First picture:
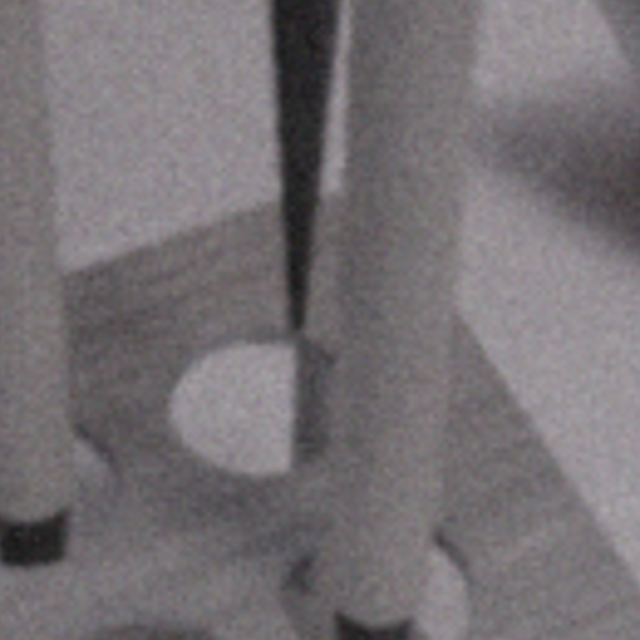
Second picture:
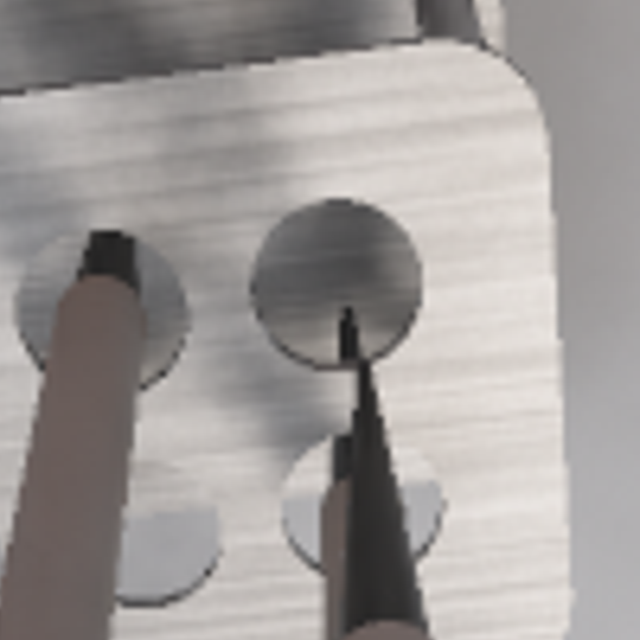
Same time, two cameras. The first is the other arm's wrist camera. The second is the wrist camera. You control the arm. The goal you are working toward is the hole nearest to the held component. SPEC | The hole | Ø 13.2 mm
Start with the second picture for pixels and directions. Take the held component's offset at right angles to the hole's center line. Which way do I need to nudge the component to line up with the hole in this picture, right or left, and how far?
Left, 1.5 mm
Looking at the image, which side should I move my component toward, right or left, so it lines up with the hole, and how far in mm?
Left, 1.5 mm
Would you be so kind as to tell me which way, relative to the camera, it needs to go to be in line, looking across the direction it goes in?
Toward the camera
